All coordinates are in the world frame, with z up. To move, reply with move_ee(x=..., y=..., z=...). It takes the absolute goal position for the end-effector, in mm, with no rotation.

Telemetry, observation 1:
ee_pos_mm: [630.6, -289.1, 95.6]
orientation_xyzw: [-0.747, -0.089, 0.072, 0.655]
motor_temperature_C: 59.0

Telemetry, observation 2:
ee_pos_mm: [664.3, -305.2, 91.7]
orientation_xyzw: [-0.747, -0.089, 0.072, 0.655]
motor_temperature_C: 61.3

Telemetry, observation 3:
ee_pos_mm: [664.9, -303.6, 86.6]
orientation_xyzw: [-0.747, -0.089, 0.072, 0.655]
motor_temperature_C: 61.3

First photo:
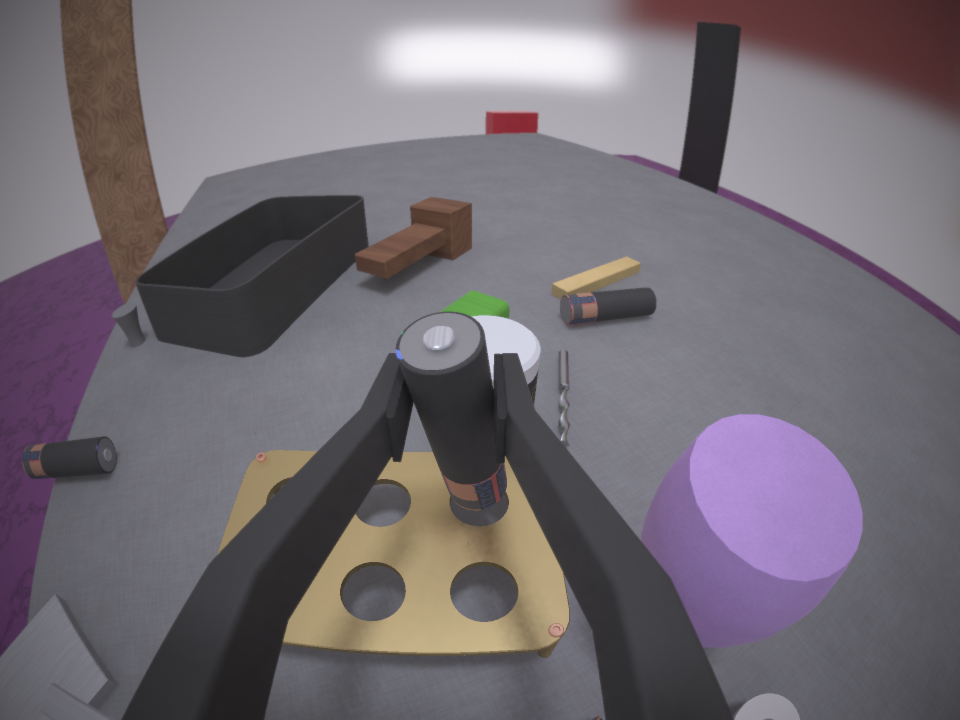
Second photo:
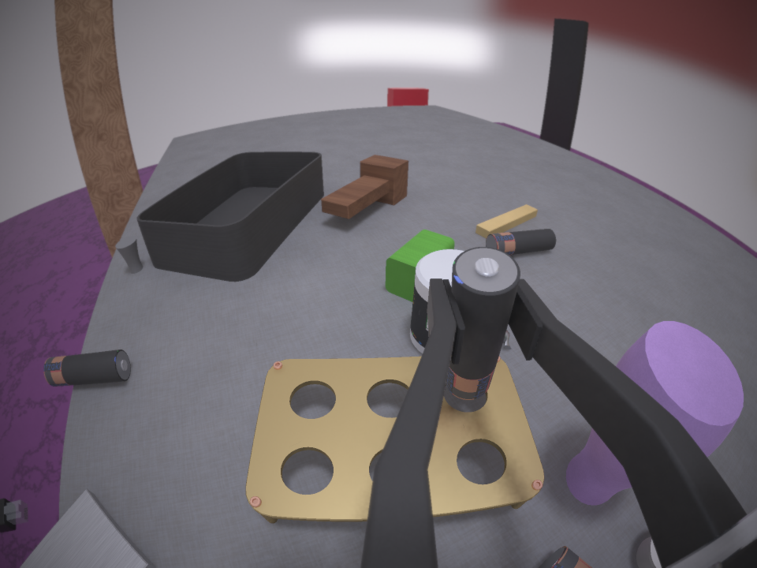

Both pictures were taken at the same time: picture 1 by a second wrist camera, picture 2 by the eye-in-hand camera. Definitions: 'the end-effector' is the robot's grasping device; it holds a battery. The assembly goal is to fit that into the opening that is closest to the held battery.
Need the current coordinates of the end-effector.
[664.9, -303.6, 86.6]

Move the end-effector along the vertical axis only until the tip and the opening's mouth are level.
move_ee(x=664.9, y=-303.6, z=77.0)

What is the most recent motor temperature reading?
61.3 C

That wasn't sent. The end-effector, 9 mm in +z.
move_ee(x=664.9, y=-303.6, z=95.6)
